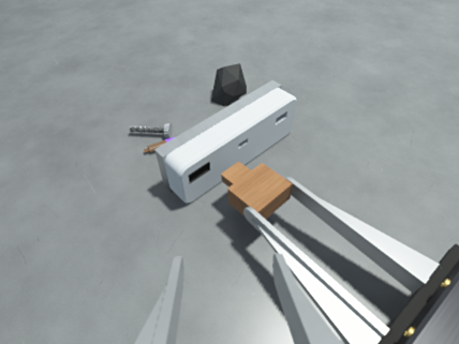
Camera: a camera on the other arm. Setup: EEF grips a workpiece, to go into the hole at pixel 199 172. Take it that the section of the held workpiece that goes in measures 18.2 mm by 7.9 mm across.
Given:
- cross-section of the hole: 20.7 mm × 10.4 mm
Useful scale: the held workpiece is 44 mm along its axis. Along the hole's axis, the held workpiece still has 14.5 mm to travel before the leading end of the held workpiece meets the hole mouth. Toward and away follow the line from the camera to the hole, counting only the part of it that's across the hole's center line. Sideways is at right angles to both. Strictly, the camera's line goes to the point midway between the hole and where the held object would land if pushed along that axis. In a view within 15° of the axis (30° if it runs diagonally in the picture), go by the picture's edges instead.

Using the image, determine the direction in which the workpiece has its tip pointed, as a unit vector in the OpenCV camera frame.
[-0.65, -0.51, 0.57]
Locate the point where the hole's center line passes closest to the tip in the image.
(212, 183)
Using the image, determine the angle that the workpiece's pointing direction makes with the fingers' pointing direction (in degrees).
4
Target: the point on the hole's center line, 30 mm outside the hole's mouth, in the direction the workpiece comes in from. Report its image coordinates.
(226, 196)
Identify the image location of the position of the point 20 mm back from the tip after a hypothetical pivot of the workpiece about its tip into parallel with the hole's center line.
(248, 186)
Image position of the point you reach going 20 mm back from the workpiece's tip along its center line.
(249, 185)
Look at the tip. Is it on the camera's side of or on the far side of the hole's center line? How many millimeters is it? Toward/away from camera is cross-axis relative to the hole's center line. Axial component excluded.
8.0 mm to the far side
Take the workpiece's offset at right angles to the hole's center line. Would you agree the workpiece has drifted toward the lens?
No
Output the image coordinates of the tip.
(229, 171)
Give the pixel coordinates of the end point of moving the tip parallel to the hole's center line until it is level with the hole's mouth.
(217, 160)
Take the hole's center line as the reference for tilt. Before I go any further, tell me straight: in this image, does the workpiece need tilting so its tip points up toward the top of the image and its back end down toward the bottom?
Yes
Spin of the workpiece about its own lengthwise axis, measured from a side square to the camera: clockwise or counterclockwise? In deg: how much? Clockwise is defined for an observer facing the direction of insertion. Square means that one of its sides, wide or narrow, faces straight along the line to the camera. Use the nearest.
31° clockwise
